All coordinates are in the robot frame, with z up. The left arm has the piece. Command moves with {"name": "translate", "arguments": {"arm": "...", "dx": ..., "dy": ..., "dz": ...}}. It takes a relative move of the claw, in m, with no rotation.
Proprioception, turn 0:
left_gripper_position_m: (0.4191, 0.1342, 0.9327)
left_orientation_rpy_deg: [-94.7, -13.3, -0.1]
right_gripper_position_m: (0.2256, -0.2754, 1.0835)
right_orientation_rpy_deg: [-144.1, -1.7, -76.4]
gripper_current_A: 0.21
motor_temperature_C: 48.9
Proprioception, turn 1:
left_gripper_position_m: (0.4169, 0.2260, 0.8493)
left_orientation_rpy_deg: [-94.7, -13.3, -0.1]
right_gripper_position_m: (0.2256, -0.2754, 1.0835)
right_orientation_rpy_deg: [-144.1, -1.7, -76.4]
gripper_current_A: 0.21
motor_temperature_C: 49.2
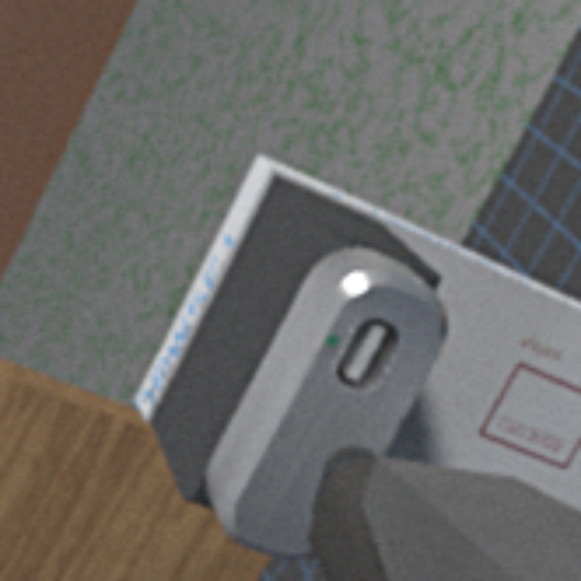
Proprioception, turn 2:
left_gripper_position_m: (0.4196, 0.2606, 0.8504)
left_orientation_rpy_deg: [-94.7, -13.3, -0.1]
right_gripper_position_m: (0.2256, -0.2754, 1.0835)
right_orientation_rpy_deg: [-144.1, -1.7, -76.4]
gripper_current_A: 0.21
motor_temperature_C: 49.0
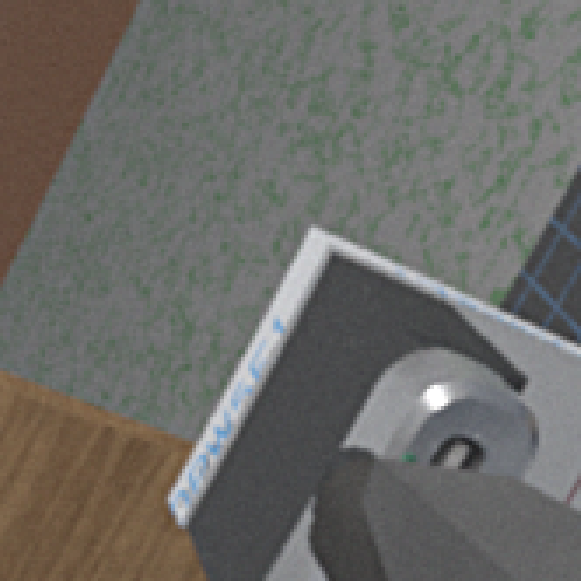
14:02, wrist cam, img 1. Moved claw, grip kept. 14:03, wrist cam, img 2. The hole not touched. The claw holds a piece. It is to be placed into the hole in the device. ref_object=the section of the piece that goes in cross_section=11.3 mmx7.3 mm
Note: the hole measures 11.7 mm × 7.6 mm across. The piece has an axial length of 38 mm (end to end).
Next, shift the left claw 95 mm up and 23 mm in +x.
{"name": "translate", "arguments": {"arm": "left", "dx": 0.0230, "dy": 0.0000, "dz": 0.0950}}
